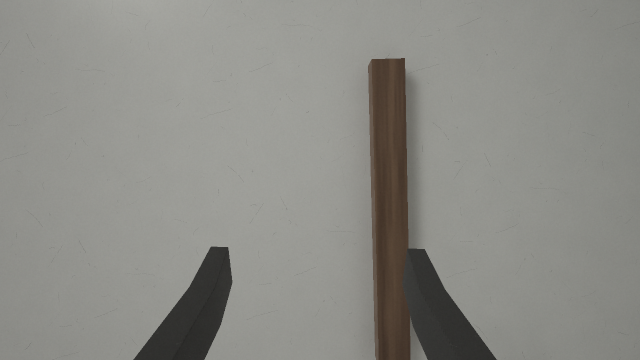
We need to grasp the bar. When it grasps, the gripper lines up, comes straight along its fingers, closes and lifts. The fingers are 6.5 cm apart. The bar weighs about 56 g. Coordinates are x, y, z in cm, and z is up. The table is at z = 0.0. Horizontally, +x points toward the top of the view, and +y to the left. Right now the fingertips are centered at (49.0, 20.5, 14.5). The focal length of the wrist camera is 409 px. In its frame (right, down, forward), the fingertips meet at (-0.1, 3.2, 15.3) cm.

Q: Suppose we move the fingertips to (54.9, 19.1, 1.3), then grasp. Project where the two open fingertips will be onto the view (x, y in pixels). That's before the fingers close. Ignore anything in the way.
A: (290, 129) and (385, 130)

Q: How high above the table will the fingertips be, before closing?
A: 1.3 cm

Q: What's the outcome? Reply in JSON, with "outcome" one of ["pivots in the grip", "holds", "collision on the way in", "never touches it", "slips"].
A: {"outcome": "collision on the way in"}
